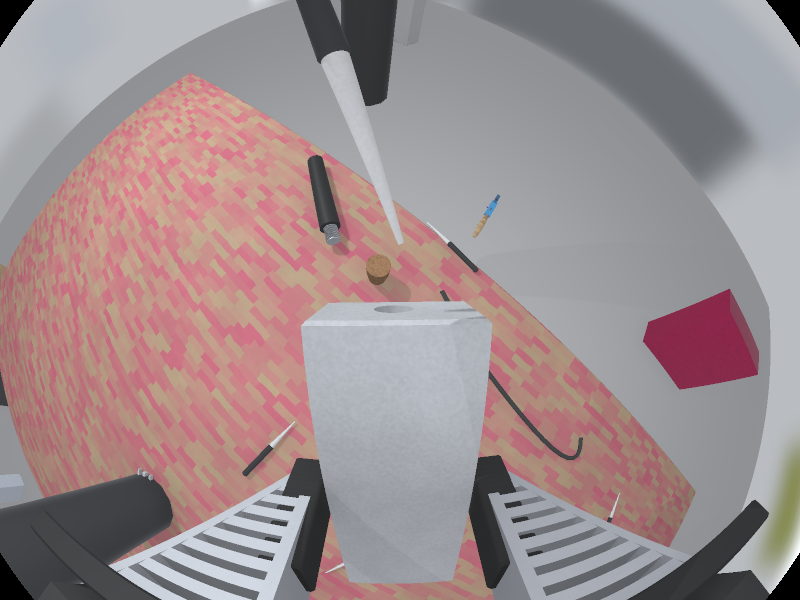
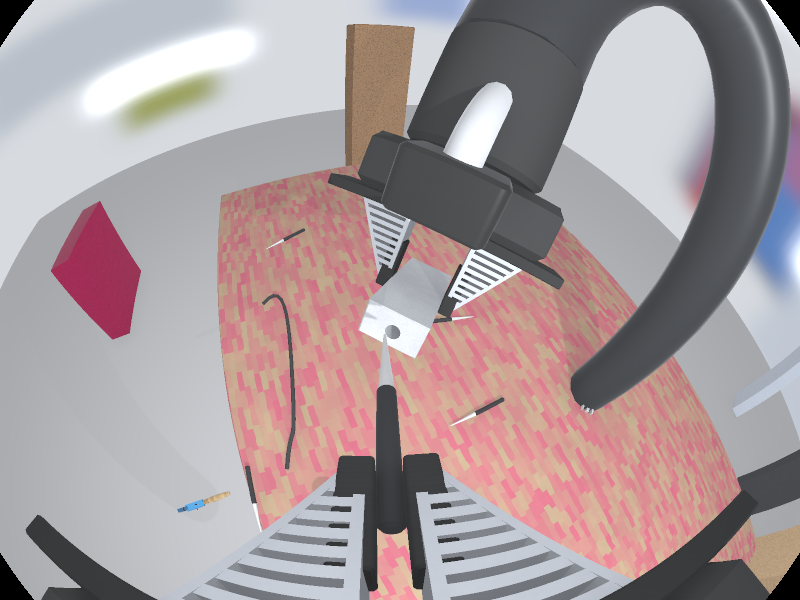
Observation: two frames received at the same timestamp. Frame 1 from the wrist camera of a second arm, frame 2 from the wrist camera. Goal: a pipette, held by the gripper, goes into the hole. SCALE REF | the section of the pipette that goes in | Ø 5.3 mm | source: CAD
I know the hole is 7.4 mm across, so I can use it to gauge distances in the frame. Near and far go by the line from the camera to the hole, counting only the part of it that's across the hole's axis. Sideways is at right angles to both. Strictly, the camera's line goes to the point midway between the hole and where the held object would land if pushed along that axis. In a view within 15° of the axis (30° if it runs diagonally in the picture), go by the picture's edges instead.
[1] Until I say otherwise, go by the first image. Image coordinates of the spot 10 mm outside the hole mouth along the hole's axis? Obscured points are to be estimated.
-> (393, 255)
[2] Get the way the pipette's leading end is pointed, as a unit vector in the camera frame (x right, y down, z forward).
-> [0.32, 0.91, 0.27]
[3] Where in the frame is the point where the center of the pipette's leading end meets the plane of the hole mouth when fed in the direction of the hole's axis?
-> (401, 313)
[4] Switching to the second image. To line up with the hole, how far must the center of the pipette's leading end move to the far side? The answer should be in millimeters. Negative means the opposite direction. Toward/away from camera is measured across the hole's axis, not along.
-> 4.4
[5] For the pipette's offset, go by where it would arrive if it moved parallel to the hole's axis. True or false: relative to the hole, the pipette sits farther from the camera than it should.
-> False
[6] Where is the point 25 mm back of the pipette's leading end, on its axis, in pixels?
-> (385, 370)
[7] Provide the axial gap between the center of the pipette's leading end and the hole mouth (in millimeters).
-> 11.9
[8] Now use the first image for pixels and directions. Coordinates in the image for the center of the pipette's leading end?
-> (401, 243)
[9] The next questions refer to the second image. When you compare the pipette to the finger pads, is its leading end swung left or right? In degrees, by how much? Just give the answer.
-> 0 degrees
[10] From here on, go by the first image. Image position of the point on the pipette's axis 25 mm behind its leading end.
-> (353, 108)
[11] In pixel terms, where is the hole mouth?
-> (393, 308)
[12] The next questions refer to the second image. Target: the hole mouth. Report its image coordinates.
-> (392, 332)
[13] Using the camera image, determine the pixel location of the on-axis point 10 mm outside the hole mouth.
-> (385, 342)
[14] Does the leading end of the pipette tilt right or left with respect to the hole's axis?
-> left
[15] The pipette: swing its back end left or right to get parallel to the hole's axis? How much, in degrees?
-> 17 degrees left
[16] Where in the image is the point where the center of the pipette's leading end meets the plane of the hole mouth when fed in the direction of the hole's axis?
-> (393, 322)
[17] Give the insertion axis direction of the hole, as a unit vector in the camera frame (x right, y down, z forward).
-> [0.28, -0.36, 0.89]
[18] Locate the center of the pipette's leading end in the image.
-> (384, 335)
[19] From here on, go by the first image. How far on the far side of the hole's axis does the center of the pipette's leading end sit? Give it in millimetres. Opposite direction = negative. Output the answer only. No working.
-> -4.7
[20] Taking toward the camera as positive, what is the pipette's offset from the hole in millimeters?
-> 4.7 mm
